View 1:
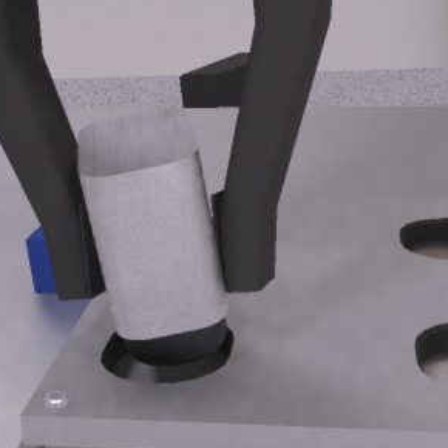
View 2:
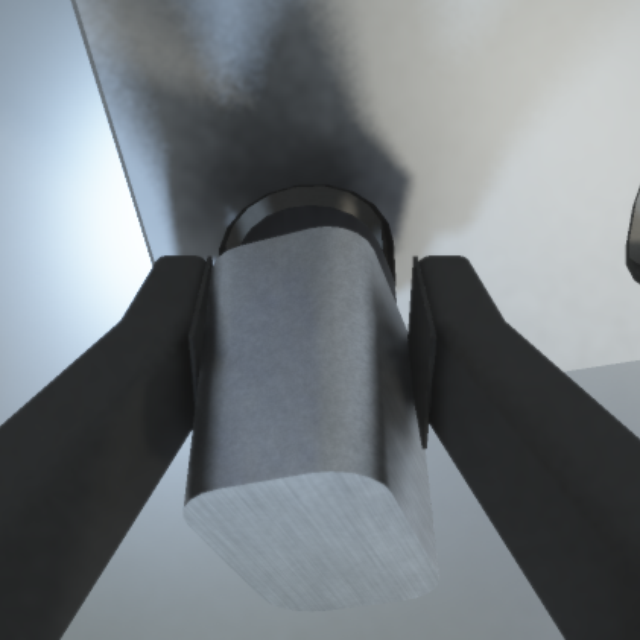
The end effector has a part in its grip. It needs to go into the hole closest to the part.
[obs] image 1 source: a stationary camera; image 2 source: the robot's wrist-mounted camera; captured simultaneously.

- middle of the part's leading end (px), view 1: x=176, y=331
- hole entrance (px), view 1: x=168, y=346
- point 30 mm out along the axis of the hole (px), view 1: x=161, y=210
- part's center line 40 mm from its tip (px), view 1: x=139, y=157
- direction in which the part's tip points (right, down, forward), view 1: [0.19, 0.90, 0.39]
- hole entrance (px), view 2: x=309, y=275
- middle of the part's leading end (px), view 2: x=318, y=270
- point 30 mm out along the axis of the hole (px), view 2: x=334, y=426
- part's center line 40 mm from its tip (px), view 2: x=319, y=520
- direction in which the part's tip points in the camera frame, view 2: [0.00, -0.73, 0.69]
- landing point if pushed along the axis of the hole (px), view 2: x=316, y=261
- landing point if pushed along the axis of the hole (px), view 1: x=176, y=341
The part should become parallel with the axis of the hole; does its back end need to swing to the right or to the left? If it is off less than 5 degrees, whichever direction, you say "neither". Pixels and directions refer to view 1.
right
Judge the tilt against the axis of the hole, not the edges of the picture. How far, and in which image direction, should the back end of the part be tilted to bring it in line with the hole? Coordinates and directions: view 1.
8° to the right
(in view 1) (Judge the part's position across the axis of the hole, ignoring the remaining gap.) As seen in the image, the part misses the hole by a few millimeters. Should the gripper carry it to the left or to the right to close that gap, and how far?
To the left, 2 mm
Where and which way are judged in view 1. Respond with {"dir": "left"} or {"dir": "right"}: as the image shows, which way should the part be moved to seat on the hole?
{"dir": "left"}
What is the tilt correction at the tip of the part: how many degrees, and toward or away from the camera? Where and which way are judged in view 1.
6° toward the camera
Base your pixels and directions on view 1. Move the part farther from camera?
No
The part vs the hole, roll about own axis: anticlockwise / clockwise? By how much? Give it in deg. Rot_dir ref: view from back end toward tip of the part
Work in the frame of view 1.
anticlockwise, 13 degrees
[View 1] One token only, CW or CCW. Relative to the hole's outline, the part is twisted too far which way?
CCW
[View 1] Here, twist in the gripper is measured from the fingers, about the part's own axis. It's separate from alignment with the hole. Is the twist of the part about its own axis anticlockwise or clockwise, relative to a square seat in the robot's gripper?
anticlockwise
